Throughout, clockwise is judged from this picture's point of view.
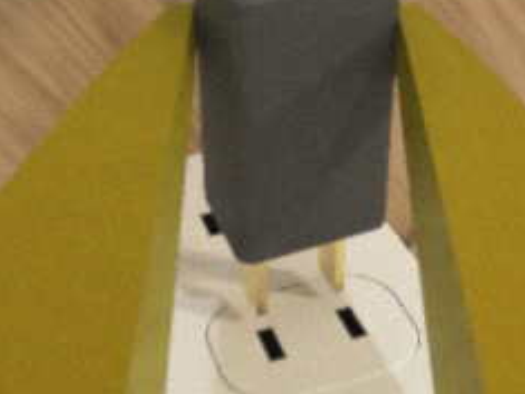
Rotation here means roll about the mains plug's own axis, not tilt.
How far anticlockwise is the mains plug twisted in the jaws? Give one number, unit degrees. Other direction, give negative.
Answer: 21.8
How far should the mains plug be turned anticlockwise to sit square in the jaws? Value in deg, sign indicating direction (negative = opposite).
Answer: -21.8
